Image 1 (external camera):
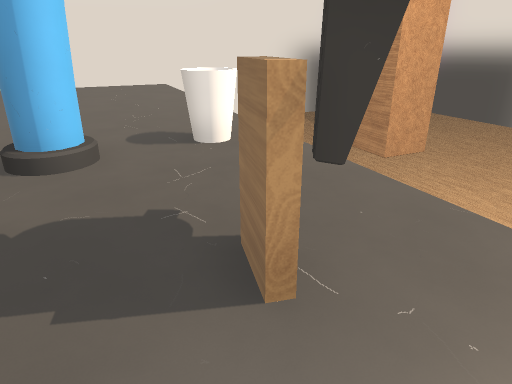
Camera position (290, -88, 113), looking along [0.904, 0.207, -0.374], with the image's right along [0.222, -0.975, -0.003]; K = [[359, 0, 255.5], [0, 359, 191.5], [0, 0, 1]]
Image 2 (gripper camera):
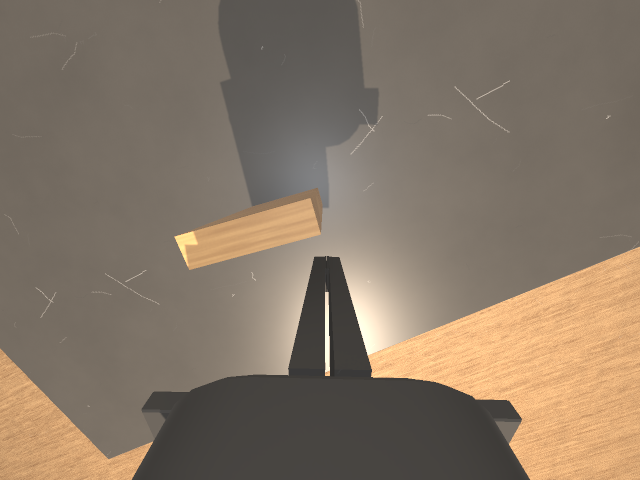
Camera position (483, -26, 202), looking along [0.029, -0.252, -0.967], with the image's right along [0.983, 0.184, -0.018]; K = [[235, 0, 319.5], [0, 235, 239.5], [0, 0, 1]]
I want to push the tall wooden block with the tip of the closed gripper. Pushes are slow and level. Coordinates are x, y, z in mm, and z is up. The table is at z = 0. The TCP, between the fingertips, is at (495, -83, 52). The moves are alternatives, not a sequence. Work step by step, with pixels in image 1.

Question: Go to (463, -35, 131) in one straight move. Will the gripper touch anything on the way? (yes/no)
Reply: Path of the gripper's tip: (327, 159) to (228, 3)
Height above the table: 52 mm to 131 mm
After 44 mm, a finger hits the tall wooden block at (273, 95).
Answer: yes

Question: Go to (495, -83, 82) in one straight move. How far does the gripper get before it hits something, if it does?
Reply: Path of the gripper's tip: (327, 159) to (331, 106)
Height above the table: 52 mm to 82 mm
Nothing is in the way.
Answer: All the way
